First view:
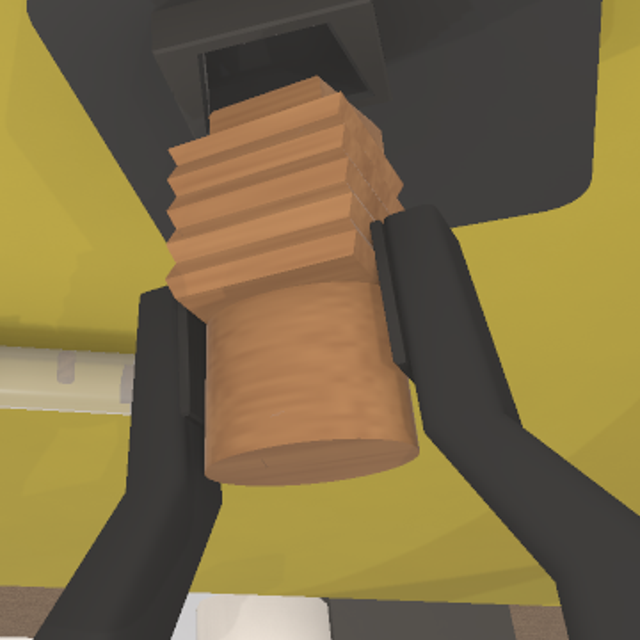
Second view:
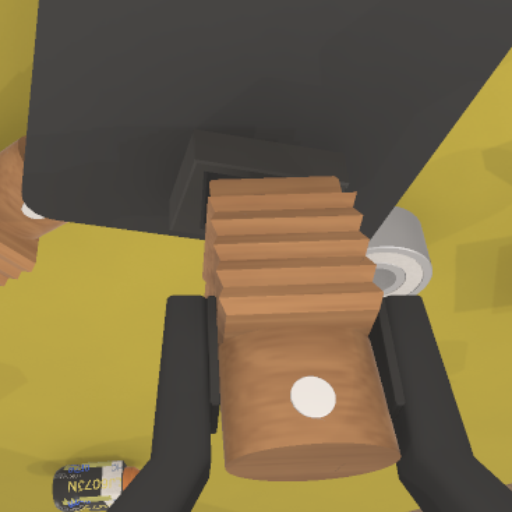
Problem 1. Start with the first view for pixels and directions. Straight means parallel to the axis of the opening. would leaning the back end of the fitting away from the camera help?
no
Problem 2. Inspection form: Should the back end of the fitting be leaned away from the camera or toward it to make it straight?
The back end should be leaned 2° toward the camera.
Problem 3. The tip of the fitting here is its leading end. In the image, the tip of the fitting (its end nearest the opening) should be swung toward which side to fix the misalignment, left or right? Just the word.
left
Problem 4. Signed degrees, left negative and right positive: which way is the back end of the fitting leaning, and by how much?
-2°
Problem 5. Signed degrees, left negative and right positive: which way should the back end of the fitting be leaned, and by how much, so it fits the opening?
+2°
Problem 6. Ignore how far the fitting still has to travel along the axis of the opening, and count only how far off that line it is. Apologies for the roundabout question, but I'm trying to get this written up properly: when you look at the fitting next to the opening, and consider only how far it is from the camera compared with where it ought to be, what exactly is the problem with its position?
It's too far from the camera
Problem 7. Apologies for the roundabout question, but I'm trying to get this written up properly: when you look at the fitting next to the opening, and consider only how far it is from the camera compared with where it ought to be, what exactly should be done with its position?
Move it closer to the camera
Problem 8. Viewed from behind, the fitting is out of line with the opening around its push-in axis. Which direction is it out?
Counterclockwise
